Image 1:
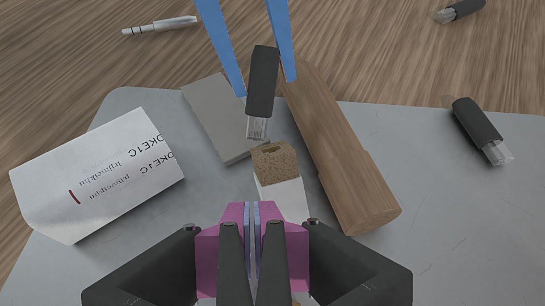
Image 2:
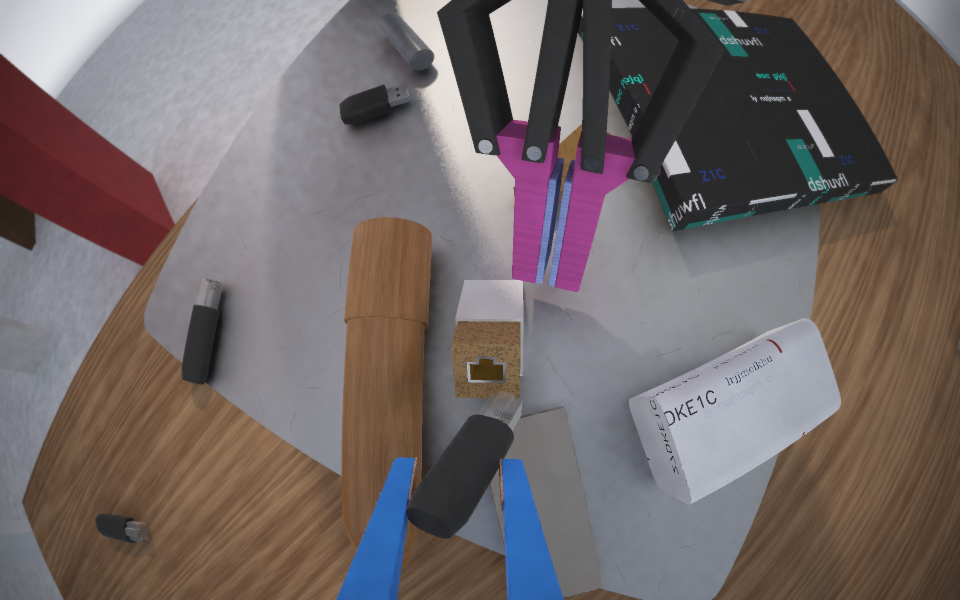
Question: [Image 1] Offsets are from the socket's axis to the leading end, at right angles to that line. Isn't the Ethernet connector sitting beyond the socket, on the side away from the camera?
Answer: Yes
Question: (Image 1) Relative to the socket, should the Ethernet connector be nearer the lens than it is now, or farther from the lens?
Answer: Nearer
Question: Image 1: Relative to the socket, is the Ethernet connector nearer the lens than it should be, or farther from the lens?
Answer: Farther
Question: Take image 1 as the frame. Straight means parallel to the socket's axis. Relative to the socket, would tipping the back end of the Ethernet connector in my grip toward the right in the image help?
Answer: No
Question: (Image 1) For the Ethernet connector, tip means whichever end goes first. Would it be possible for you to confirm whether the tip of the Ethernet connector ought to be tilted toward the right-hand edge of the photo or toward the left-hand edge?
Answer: It ought to be tilted toward the right-hand edge.
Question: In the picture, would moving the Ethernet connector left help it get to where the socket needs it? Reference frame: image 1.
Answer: No
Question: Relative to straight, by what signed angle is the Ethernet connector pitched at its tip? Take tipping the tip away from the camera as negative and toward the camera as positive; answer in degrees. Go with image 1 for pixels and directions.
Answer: +3°
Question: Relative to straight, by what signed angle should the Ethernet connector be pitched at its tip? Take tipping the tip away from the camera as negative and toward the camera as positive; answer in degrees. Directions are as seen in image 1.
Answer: -3°
